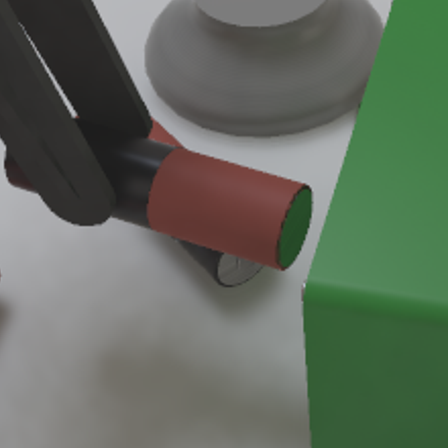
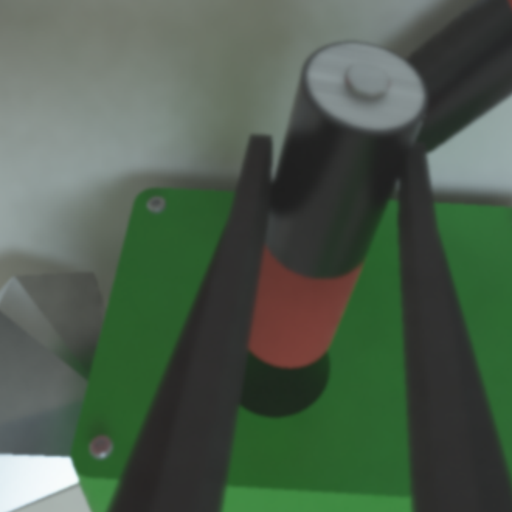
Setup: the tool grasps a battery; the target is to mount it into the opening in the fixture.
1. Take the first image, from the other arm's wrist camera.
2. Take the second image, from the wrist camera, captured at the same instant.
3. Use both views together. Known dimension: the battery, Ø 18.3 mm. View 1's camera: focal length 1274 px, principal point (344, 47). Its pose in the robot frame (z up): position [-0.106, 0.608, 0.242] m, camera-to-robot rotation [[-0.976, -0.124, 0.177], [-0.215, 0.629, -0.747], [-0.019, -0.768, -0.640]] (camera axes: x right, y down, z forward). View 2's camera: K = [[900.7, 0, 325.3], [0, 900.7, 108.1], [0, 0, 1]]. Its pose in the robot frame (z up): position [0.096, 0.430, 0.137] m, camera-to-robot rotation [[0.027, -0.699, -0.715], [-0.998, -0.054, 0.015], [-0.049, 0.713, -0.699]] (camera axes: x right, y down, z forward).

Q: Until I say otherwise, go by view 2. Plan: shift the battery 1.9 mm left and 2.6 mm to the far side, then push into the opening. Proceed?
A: Not yet. That move goes the wrong way. Tilt the battery's back end 10° left, pivoting on its tip. Shift the battery 1.9 mm left and 2.6 mm to the near side. Then guide it straight in.
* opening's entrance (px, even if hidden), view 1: (349, 233)
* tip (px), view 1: (296, 227)
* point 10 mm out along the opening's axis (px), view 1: (301, 225)
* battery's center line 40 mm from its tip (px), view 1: (126, 176)
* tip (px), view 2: (285, 323)
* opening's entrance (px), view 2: (276, 366)
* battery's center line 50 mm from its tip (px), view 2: (342, 154)
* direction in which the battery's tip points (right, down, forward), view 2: [-0.20, 0.68, 0.71]
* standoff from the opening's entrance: 11.5 mm
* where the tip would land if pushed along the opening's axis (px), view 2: (286, 354)
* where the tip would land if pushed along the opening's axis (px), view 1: (351, 236)
